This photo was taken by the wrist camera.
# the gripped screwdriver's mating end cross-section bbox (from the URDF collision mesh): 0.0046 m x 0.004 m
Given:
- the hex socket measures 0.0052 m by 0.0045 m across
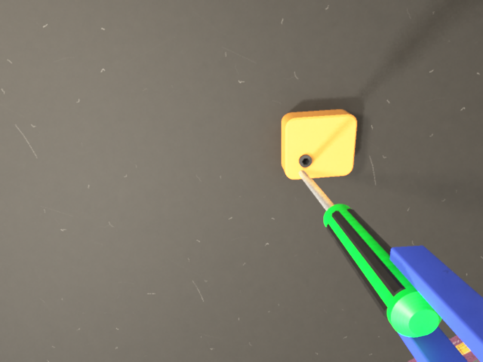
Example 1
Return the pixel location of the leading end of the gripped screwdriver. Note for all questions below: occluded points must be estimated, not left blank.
[301, 172]

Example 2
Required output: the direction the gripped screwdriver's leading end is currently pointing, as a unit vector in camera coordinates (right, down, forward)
[-0.03, -0.27, 0.96]

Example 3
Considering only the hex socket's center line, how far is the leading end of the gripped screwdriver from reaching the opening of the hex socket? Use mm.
2.2 mm

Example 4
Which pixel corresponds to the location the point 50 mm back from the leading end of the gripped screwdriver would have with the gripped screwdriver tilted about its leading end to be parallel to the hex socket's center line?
[323, 209]

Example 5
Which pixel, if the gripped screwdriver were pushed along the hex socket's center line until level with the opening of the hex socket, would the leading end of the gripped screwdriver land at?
[301, 171]

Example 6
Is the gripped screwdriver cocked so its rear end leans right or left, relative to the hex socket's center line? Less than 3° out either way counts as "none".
none

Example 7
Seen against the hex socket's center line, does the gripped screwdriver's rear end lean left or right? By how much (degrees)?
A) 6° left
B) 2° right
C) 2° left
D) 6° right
C

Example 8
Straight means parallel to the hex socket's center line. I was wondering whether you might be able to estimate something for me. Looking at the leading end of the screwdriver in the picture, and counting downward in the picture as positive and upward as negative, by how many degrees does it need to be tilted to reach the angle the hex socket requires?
-9°

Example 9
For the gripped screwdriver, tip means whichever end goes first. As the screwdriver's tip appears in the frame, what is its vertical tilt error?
Tip tilted down

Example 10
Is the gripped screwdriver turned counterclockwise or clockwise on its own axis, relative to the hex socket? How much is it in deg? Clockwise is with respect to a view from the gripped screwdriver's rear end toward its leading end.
Hard to tell from this view: somewhere between 26° clockwise and 10° counterclockwise. I'd look again from closer, or from another side.

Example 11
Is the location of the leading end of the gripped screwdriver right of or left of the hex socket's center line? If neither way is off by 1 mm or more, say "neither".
left

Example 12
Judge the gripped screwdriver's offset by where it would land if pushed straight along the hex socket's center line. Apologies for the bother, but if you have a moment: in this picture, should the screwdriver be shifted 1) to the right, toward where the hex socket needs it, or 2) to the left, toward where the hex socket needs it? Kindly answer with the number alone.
1

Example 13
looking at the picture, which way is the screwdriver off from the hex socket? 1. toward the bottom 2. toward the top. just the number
1

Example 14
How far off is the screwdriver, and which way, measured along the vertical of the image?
7.1 mm toward the bottom
